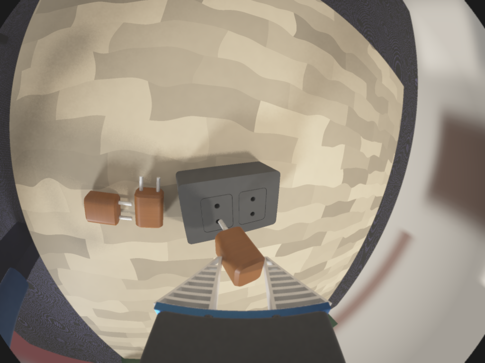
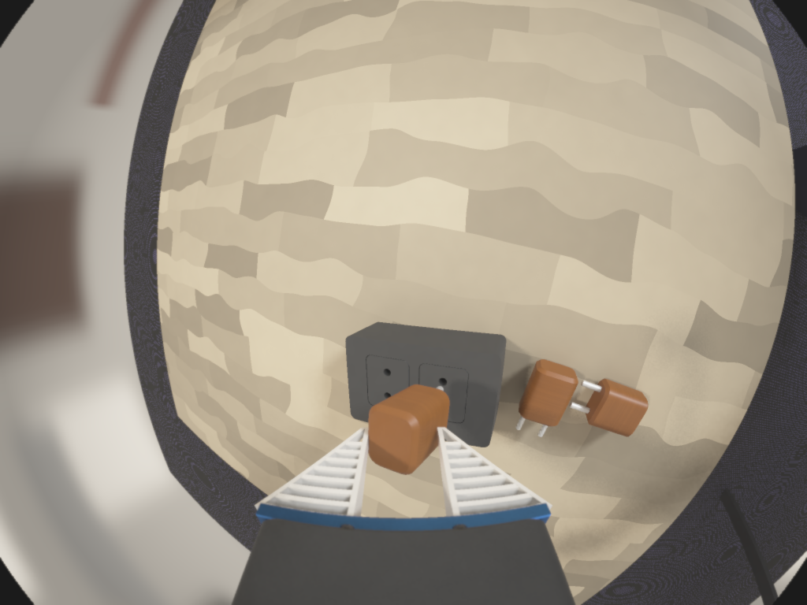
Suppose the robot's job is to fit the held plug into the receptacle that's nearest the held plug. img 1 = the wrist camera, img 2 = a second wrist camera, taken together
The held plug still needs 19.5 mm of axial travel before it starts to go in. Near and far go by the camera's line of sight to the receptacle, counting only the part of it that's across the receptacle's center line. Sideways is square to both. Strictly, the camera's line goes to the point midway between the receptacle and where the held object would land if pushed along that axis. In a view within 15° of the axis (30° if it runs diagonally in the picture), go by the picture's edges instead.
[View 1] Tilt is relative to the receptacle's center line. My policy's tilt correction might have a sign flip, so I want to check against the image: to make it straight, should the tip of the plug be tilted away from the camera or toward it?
The tip should be tilted away from the camera.

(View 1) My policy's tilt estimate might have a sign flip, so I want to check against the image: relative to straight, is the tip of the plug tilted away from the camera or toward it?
The tip is tilted toward the camera.
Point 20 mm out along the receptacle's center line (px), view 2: x=432, y=409
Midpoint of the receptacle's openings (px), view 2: x=442, y=394
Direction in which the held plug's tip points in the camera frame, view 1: [-0.48, -0.46, 0.75]

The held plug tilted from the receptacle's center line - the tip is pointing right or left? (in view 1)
Left

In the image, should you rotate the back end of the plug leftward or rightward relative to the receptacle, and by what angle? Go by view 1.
Leftward, 3°
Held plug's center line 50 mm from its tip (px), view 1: x=246, y=268
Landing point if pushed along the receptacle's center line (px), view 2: x=447, y=390

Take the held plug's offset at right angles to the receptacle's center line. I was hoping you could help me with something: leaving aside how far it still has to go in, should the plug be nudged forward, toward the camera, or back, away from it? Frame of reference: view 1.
forward

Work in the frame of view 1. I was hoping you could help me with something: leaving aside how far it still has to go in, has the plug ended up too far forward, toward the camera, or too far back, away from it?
back
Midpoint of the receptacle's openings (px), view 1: x=217, y=214
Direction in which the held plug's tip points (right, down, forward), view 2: [0.48, -0.01, 0.88]
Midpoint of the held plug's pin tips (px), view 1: x=220, y=228
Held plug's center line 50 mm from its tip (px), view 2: x=397, y=436
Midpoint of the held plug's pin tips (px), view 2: x=438, y=403
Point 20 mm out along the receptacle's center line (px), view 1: x=223, y=224

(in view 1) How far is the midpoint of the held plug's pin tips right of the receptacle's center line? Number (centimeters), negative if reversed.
-0.46

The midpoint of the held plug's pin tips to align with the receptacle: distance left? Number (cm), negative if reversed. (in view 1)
-0.46
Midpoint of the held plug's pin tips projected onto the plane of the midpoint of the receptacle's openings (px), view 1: x=214, y=217

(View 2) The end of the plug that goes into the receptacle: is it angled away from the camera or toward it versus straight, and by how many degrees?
Away from the camera, 5°

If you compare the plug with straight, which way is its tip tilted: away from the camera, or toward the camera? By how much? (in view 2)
Away from the camera, 5 degrees
